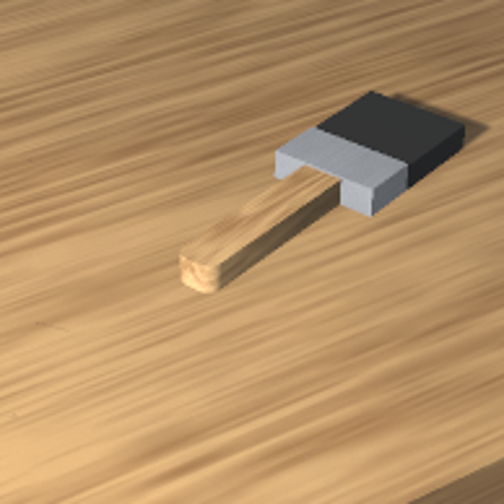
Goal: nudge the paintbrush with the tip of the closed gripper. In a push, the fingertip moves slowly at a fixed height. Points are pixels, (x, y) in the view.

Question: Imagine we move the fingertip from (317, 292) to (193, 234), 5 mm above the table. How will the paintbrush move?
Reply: It slides, and turns clockwise by about 25° (seen from above).
